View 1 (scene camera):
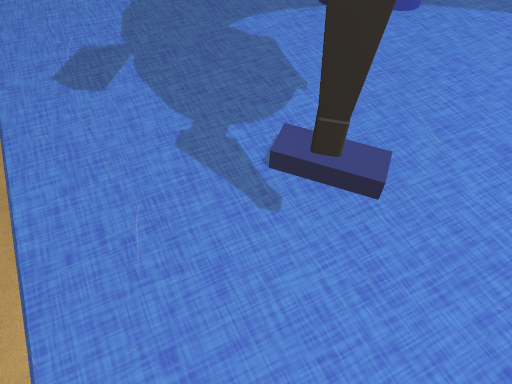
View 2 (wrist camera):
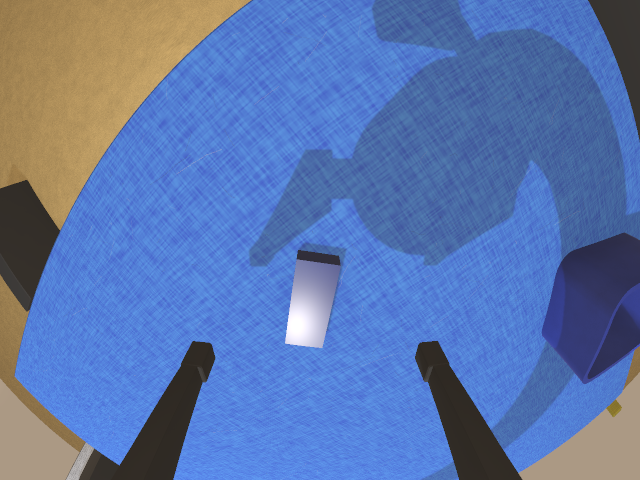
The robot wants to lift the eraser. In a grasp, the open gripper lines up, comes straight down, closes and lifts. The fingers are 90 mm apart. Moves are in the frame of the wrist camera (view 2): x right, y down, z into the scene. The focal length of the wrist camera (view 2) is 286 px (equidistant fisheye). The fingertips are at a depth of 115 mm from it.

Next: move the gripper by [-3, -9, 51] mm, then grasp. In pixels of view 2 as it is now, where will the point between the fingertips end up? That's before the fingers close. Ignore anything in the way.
[311, 307]

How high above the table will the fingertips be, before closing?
6 mm

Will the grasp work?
Yes
